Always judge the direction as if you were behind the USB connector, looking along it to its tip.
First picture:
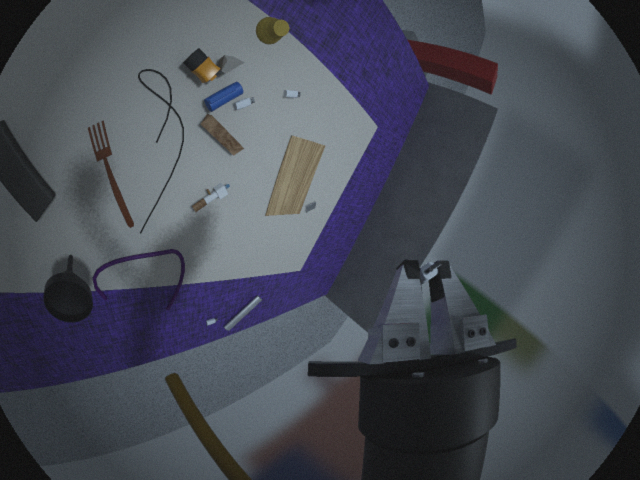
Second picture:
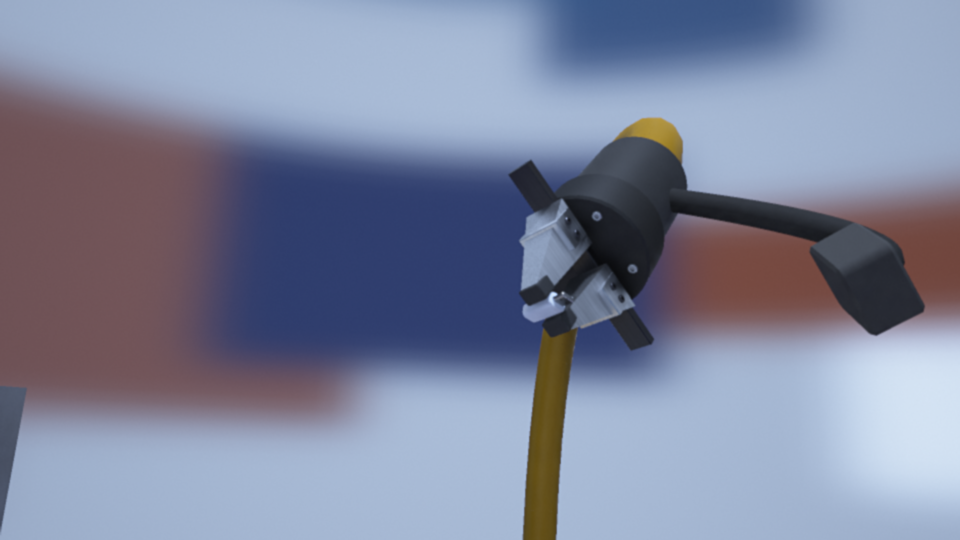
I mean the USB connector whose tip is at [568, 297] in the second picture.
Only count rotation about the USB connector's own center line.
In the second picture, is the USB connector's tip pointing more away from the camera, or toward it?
toward
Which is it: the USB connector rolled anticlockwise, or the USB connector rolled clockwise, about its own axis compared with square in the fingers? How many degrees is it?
28° clockwise
